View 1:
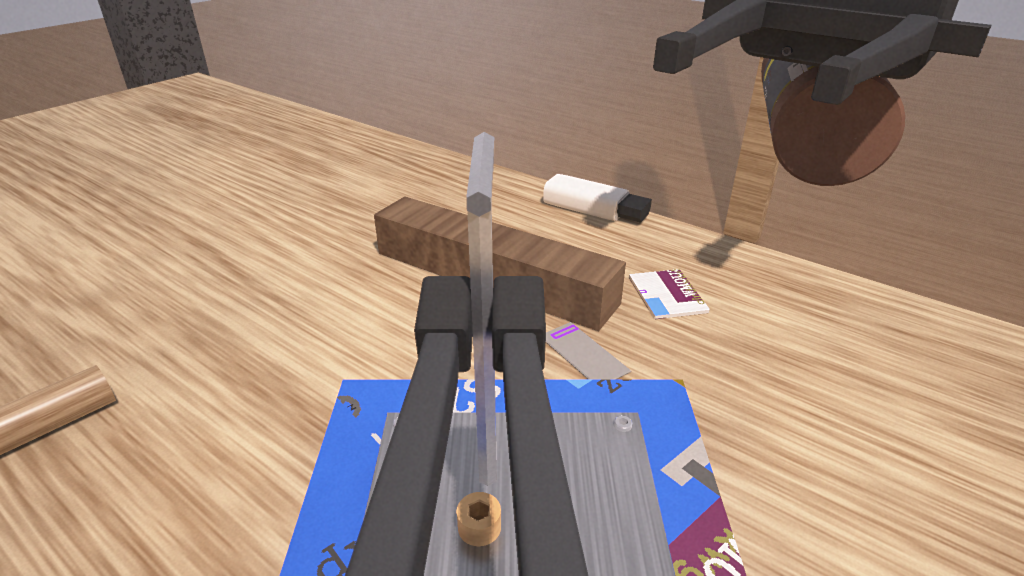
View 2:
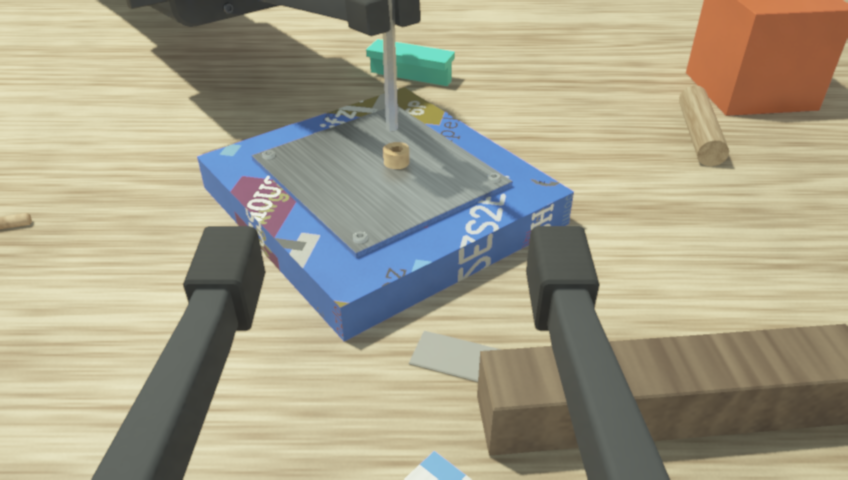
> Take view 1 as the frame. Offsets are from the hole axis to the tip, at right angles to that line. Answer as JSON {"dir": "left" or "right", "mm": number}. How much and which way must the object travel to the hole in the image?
{"dir": "left", "mm": 2.5}

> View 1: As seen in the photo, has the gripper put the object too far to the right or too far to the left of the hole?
It has put it too far to the right.

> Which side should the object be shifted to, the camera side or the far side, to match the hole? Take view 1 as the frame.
The camera side, 0.8 mm.

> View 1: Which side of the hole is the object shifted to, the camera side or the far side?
The far side, 0.8 mm.
